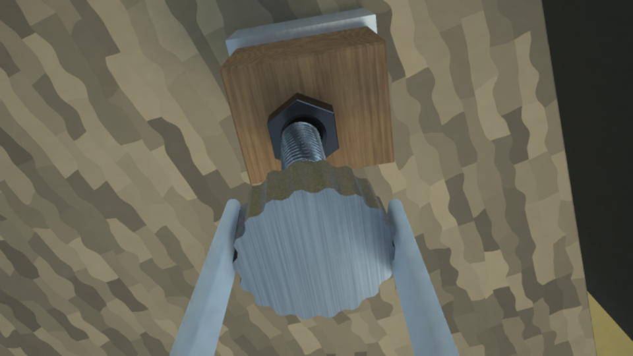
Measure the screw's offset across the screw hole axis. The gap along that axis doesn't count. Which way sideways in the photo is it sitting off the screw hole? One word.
left
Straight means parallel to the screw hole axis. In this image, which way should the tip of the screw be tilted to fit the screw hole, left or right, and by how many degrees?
Right, 3 degrees
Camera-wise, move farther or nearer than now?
Farther
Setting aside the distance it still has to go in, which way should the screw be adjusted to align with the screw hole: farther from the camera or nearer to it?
Farther
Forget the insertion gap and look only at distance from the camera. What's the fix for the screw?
Move it away from the camera.
